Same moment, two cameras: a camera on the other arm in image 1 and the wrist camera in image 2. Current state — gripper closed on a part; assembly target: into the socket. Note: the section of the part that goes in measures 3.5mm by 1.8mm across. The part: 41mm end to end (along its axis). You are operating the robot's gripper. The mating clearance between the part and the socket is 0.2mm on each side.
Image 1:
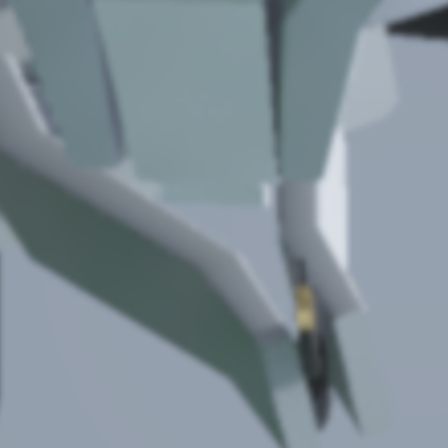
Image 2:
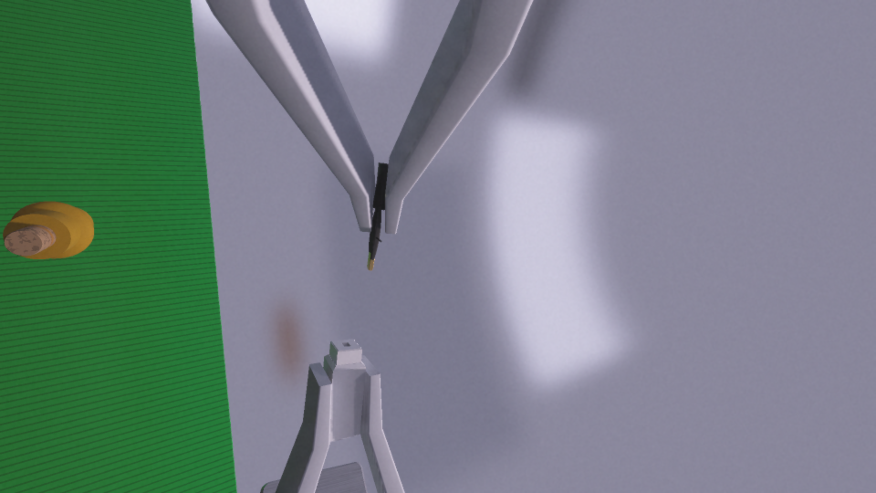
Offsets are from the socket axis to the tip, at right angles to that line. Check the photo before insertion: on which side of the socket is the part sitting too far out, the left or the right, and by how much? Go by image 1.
The right, 6.8 mm
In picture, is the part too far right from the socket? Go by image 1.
Yes
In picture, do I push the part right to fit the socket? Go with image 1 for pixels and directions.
No
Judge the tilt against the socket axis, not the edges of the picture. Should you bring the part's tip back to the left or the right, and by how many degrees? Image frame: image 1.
The right, 2°
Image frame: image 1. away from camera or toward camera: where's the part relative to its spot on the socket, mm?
toward camera, 1.9 mm
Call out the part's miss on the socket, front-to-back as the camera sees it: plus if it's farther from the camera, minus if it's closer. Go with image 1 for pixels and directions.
-1.9 mm
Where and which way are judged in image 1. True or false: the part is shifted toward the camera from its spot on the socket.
True
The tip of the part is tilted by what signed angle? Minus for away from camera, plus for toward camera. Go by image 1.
+7°
